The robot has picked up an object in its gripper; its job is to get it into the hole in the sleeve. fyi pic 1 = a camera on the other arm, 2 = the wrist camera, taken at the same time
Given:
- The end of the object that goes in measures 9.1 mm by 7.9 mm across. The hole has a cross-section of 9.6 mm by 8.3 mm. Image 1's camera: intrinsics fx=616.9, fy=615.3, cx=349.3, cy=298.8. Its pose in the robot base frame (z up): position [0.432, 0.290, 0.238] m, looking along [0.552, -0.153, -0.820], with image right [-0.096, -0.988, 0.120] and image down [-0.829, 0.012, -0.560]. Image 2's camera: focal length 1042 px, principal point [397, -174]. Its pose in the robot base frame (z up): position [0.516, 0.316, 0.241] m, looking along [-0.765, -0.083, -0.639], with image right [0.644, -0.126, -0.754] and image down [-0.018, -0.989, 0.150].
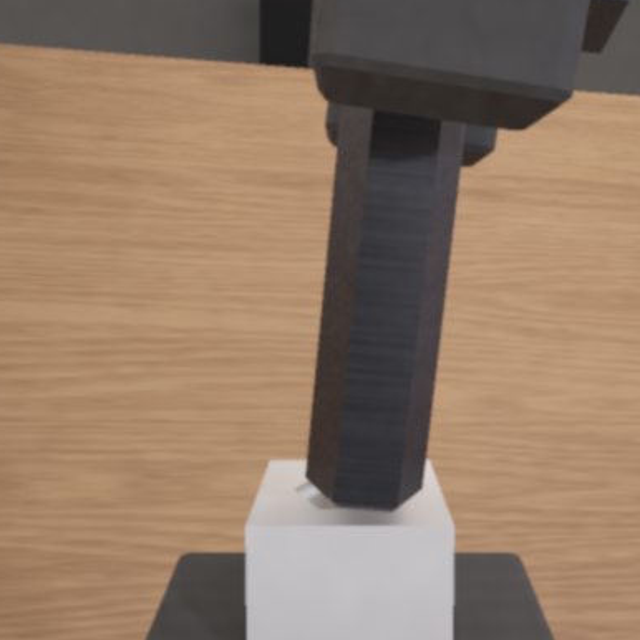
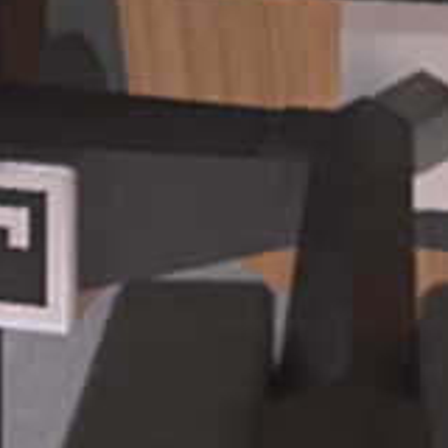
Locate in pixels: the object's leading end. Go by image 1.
[363, 489]
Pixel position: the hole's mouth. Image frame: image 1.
[349, 489]
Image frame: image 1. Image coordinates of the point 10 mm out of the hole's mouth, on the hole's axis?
[349, 373]
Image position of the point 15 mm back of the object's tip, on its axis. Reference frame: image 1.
[383, 298]
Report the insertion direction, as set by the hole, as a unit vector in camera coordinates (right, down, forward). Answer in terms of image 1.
[0.00, 1.00, 0.08]
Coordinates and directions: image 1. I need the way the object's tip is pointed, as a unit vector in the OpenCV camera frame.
[-0.10, 0.99, 0.11]
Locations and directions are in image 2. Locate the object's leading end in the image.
[364, 141]
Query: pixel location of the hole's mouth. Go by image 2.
[420, 122]
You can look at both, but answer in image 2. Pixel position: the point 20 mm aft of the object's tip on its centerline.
[355, 286]
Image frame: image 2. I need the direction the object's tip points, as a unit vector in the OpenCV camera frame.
[0.00, -0.18, 0.98]
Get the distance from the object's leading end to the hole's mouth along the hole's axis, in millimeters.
1.9
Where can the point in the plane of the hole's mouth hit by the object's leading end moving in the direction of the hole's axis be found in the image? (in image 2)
[364, 133]
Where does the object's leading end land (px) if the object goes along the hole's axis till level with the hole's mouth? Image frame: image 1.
[363, 513]
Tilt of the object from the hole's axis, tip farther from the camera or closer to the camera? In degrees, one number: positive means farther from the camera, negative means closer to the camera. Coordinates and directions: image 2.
-6
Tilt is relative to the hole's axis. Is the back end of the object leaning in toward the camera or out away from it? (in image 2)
away
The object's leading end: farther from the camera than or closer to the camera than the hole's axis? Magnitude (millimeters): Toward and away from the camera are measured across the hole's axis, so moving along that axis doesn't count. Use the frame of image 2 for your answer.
0.5 mm farther
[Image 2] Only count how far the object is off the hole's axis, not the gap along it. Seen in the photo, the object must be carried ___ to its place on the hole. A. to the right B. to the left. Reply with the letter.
A
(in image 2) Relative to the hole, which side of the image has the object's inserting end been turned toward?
Right
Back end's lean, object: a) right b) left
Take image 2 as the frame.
b
